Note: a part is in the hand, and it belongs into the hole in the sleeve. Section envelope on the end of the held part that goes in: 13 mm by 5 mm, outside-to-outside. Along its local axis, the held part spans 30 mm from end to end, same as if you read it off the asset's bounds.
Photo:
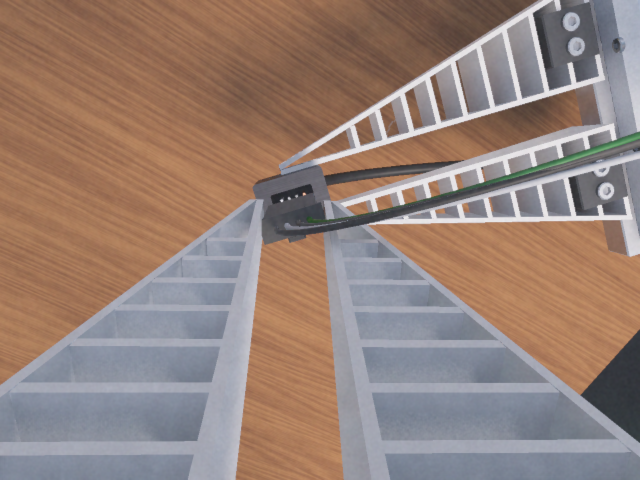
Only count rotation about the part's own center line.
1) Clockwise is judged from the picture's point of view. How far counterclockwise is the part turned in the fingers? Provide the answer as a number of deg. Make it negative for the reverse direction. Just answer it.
+17

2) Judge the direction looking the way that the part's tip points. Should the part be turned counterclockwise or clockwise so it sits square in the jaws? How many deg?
17° clockwise

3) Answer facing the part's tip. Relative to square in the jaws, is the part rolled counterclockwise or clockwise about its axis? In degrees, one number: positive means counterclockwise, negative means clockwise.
-17

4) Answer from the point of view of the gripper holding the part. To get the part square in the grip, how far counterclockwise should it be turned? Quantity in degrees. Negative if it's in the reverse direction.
-17
